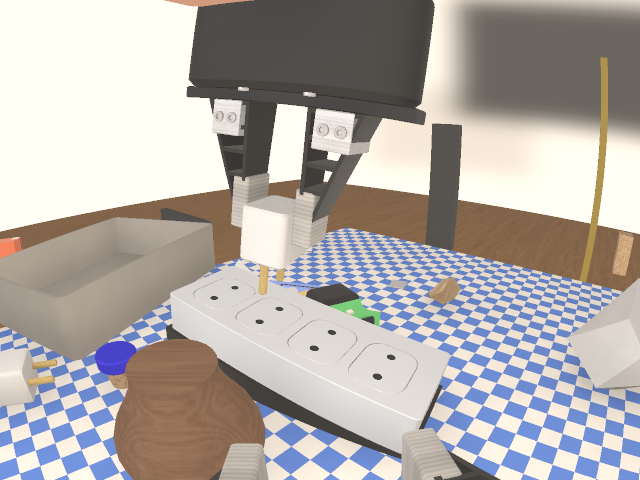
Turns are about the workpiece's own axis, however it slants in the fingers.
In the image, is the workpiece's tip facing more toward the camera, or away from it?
Away
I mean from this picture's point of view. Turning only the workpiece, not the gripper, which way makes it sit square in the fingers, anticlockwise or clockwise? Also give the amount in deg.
4.5 deg clockwise
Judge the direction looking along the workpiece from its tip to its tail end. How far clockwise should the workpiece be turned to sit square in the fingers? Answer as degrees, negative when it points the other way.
-4.5
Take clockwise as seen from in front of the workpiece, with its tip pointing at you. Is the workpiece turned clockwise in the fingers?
Yes
